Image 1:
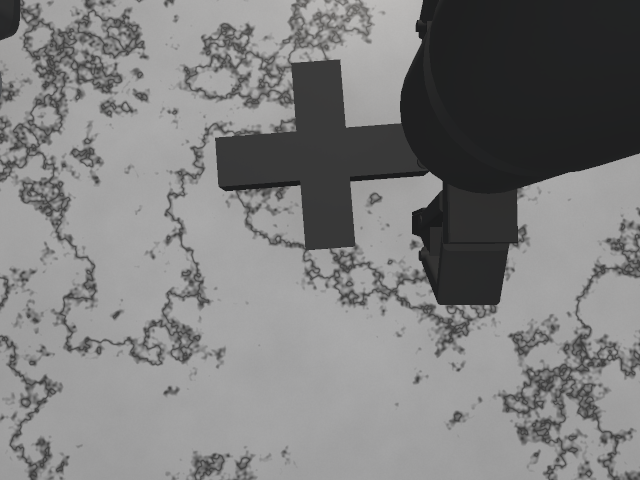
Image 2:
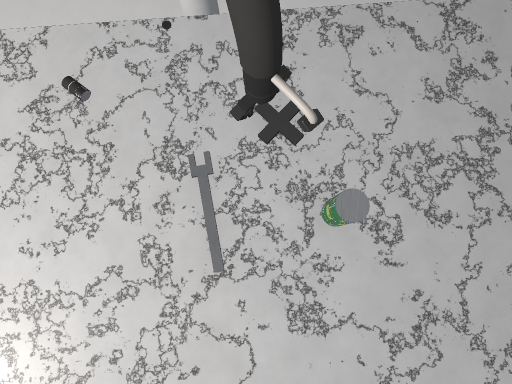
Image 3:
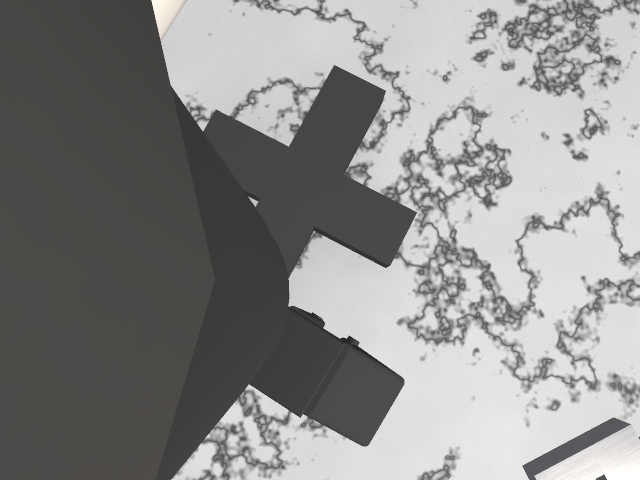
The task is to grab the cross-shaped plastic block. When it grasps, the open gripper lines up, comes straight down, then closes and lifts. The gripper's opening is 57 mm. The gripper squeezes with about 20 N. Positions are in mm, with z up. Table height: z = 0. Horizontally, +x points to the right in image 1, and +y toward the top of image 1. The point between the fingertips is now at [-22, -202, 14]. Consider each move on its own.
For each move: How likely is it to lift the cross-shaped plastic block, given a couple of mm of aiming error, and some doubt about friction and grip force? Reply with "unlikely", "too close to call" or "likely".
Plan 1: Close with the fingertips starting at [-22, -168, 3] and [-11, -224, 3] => too close to call
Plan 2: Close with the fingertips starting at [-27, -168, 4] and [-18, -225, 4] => likely
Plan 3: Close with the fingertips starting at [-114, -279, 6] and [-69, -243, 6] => unlikely
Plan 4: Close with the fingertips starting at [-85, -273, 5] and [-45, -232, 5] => unlikely
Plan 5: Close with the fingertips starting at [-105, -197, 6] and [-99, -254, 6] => unlikely
